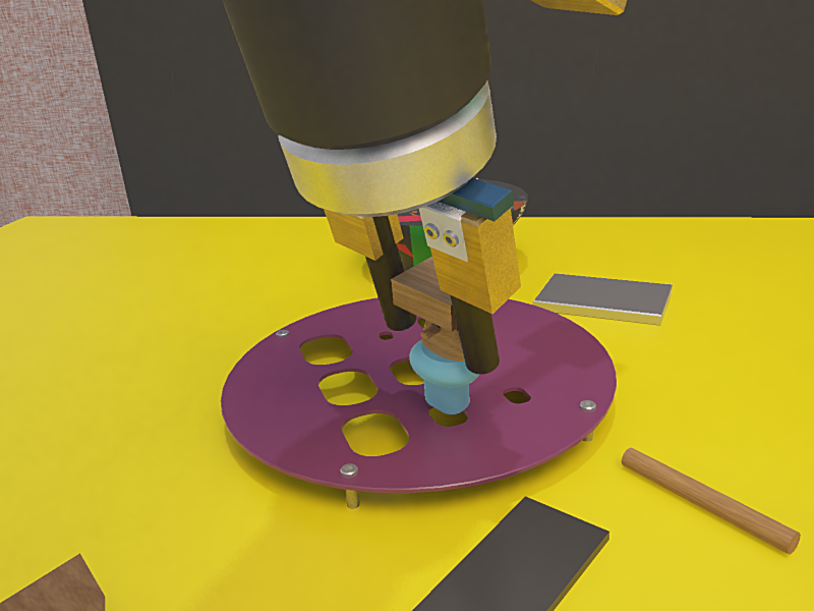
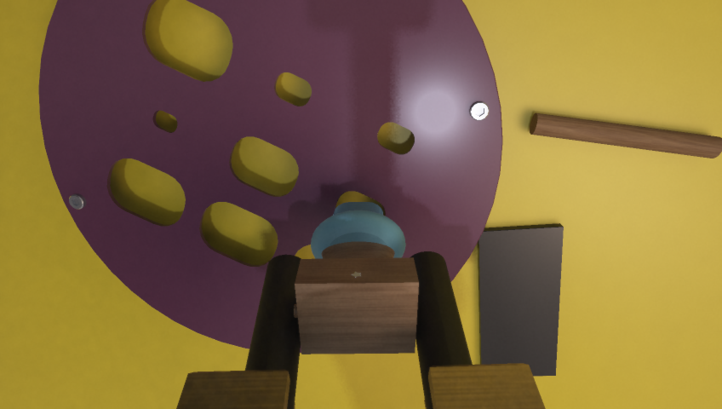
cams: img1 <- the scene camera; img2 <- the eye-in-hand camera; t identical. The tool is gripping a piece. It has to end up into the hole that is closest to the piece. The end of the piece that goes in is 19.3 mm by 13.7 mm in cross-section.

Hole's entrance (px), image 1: (447, 413)
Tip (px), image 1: (447, 401)
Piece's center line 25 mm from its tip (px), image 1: (444, 352)
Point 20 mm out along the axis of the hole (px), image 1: (445, 371)
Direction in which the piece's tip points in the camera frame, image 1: [0.07, 0.85, 0.53]
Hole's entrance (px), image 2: (360, 212)
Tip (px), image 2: (358, 217)
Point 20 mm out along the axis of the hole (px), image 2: (354, 231)
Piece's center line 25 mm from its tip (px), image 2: (358, 250)
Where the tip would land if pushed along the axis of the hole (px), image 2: (360, 212)
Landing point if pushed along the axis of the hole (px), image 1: (447, 413)

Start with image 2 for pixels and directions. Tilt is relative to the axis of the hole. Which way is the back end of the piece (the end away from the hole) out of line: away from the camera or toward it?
Away from the camera

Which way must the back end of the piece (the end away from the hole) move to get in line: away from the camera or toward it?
Toward it

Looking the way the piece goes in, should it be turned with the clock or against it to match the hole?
With it

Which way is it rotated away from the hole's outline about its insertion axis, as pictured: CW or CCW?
CCW

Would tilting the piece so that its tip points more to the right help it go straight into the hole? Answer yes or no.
yes

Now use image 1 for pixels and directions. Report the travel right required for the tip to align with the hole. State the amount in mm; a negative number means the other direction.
0.0
